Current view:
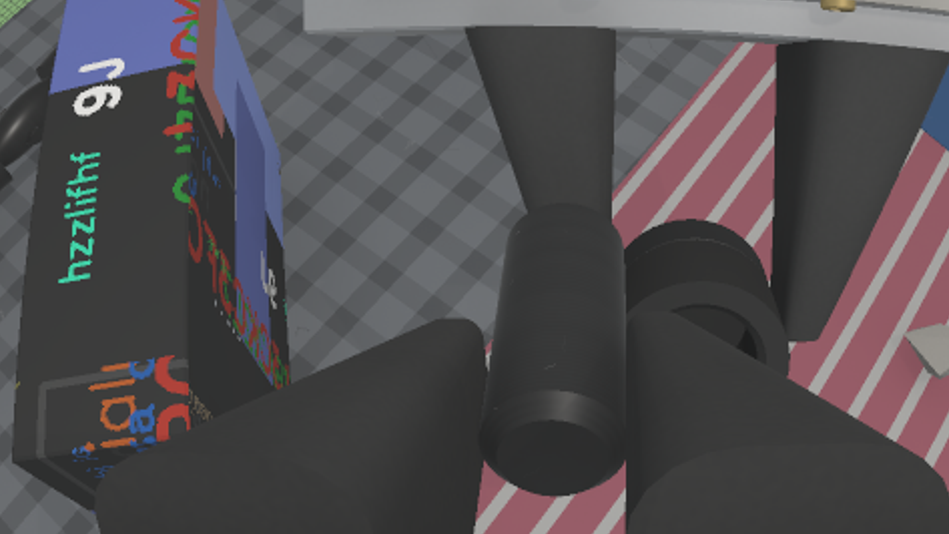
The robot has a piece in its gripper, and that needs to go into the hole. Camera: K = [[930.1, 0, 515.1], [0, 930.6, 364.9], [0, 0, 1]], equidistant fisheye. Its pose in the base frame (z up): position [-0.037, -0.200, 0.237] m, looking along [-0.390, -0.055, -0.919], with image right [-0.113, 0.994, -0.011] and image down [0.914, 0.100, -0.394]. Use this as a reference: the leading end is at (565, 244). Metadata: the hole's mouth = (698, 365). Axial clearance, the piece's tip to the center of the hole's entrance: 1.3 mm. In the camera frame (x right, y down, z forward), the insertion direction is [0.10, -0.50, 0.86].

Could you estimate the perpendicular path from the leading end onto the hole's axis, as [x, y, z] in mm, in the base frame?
[10.0, 20.4, -13.5]
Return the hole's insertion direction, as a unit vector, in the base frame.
[-0.80, 0.00, -0.60]
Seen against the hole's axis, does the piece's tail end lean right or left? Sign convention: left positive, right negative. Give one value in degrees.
0
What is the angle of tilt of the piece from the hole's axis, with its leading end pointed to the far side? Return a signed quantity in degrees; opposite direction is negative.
-12
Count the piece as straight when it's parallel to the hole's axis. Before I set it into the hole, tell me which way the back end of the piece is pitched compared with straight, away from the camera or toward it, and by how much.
Away from the camera by 12°
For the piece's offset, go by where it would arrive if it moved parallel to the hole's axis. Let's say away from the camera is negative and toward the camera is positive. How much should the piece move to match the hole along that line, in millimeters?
-19.7 mm
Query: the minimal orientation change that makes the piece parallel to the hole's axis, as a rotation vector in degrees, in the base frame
[1, -12, -2]
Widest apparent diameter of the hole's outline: 120 px
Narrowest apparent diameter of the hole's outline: 104 px
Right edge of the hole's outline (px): (758, 363)
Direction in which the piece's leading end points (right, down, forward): [0.07, -0.66, 0.74]
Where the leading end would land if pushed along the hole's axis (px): (565, 240)
